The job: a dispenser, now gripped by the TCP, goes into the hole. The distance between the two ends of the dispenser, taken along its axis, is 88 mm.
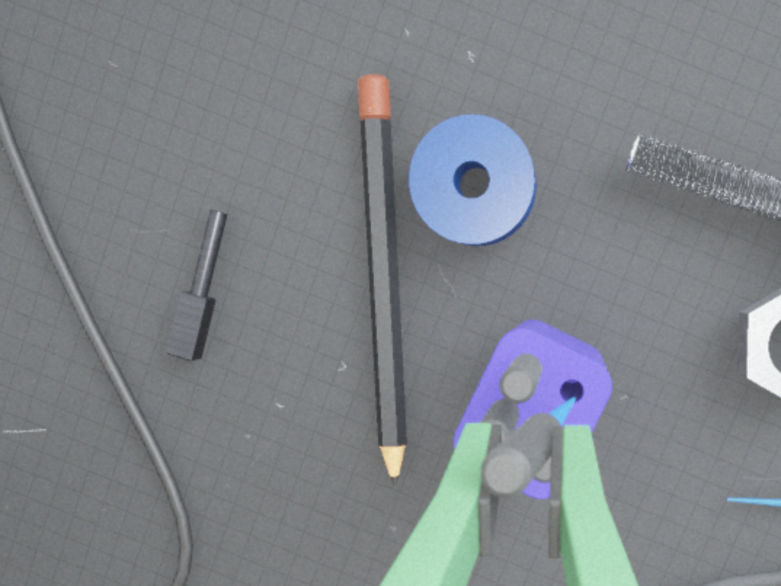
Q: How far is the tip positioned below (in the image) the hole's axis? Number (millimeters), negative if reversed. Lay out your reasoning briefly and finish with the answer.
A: Tip at (573, 399), hole at (571, 391)
Gap along the axis ≈ 5.0 mm
Pushed straight in, it lands at (573, 397)
Its miss has a component of 5.9 px toward the bottom of the picture
Scale that way ≈ 4.02 px/mm
Offset = 5.9 / 4.02 = 1.5 mm
So: 1.5
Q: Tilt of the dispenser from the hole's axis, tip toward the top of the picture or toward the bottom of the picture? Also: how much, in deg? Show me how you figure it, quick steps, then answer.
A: Tip at (573, 399)
50 mm back along its center line: (542, 432)
If it were straight, that would be at (573, 431)
The difference has a component of 2.1 px toward the bottom of the picture
At about 5.2 px/mm, that's 2.1 / 5.2 = 0.4 mm
Its back end leans asin(0.4 / 50) = 0° that way
So: 0 degrees
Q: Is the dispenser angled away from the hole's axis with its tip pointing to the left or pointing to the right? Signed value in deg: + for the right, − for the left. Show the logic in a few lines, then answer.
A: Tip at (573, 399)
50 mm back along its center line: (542, 432)
If it were straight, that would be at (573, 431)
The difference has a component of 31.4 px to the left
At about 5.27 px/mm, that's 31.4 / 5.27 = 6.0 mm
Its back end leans asin(6.0 / 50) = 7° that way, so its tip points to the right
So: 7
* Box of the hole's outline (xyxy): [559, 379, 584, 403]
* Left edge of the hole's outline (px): (559, 391)
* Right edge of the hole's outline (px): (584, 391)
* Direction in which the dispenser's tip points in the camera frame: [0.17, -0.16, 0.97]
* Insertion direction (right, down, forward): [0.05, -0.15, 0.99]
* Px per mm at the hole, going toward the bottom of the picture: 4.0
